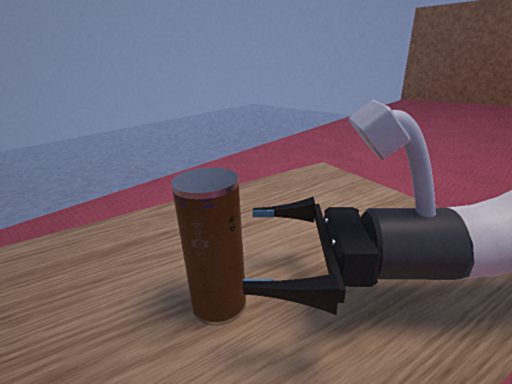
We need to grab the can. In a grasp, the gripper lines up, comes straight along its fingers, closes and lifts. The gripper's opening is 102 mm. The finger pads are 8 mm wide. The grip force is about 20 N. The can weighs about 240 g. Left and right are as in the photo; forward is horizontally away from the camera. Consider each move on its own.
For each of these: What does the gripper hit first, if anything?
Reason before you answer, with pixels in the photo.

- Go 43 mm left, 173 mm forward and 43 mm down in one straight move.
Path of the gripper's tip: (248, 242) to (223, 199)
Height above the table: 71 mm to 29 mm
After 37 mm, a finger hits the can at (235, 265).
Answer: The can

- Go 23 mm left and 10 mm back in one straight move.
Path of the gripper's tip: (248, 242) to (221, 250)
Height above the table: 71 mm to 71 mm
Nothing is in the way.
Answer: Nothing

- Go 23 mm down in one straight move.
Path of the gripper's tip: (248, 242) to (249, 263)
Height above the table: 71 mm to 48 mm
Nothing is in the way.
Answer: Nothing

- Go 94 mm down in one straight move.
Path of the gripper's tip: (248, 242) to (252, 319)
Height above the table: 71 mm to -23 mm
After 42 mm, the body of the gripper hits the table at (360, 304).
Answer: The table

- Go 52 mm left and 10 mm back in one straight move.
Path of the gripper's tip: (248, 242) to (188, 251)
Height above the table: 71 mm to 71 mm
Nothing is in the way.
Answer: Nothing
